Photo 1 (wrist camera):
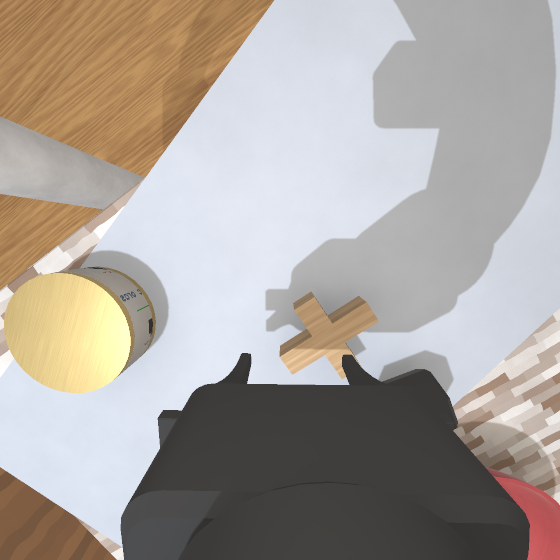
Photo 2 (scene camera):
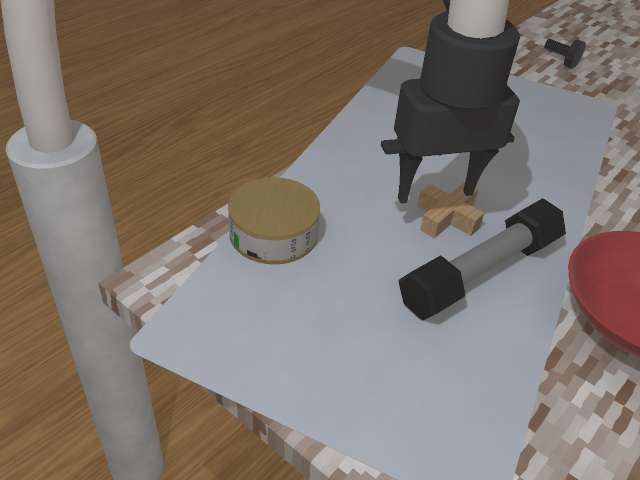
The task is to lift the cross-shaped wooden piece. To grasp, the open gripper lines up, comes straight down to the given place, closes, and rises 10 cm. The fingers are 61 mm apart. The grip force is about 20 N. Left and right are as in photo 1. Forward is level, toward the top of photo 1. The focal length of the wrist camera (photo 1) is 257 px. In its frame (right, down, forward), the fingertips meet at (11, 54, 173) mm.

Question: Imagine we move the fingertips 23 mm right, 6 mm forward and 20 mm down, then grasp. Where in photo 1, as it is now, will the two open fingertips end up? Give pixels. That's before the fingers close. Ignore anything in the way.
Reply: (285, 340) and (367, 341)

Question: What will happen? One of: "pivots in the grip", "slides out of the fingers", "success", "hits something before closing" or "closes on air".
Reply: success
